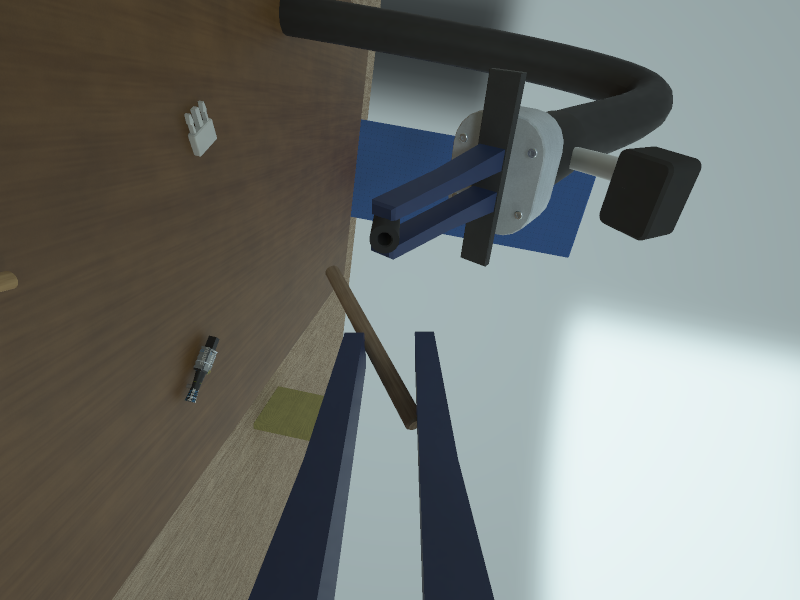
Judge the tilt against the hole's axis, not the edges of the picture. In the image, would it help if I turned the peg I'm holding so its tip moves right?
Yes
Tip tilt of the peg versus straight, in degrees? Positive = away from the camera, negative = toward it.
-7°
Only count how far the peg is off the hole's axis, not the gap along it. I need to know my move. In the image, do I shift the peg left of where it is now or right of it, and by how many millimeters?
Right of it, 15.9 mm
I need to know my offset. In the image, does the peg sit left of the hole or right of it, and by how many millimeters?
Left of it, 15.9 mm
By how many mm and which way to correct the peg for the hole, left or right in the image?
15.9 mm right
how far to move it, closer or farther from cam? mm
closer, 9.4 mm
